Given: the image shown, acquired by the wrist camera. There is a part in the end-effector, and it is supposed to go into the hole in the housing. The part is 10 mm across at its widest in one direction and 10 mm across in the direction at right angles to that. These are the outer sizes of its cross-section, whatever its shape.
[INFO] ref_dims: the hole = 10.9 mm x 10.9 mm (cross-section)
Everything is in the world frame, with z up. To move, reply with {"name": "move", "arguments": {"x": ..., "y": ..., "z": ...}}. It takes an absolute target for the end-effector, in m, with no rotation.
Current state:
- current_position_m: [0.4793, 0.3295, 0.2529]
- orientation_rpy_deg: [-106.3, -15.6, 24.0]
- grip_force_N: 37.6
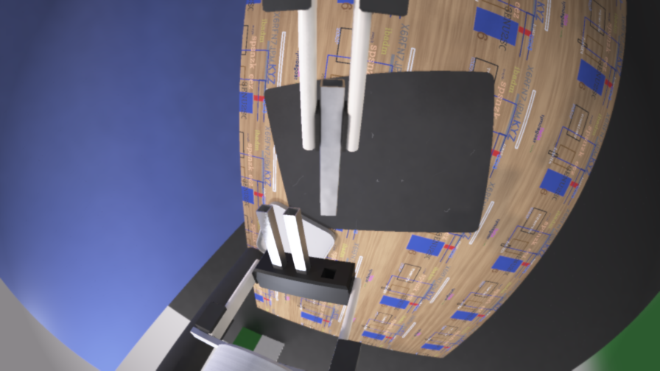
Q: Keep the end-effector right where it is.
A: {"name": "move", "arguments": {"x": 0.4793, "y": 0.3295, "z": 0.2529}}
